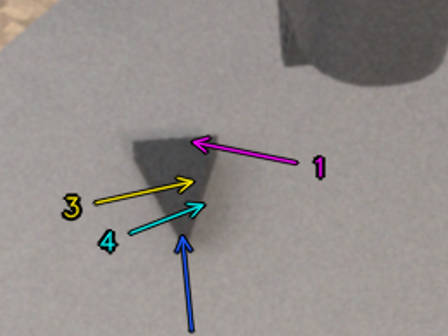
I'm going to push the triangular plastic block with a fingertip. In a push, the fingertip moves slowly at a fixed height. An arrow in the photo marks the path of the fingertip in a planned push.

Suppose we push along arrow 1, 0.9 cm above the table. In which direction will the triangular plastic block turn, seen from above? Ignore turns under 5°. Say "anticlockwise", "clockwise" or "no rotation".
anticlockwise
